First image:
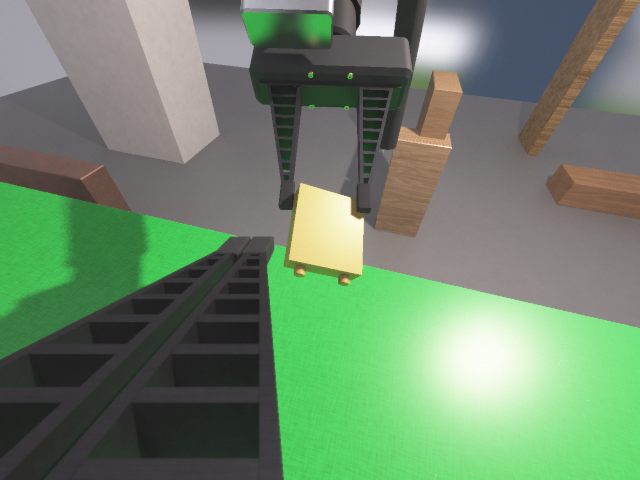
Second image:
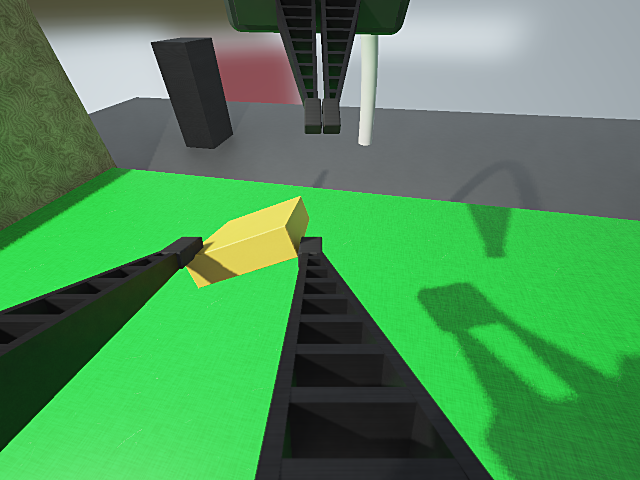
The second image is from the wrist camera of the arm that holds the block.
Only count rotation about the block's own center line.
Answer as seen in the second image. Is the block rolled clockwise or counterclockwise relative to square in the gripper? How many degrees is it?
20.0 degrees counterclockwise

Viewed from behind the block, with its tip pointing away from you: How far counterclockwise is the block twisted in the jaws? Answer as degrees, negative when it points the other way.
20.0

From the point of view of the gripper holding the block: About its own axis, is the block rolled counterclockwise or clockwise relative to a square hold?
Counterclockwise

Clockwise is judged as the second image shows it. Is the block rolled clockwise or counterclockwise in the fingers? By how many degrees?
20.0 degrees counterclockwise
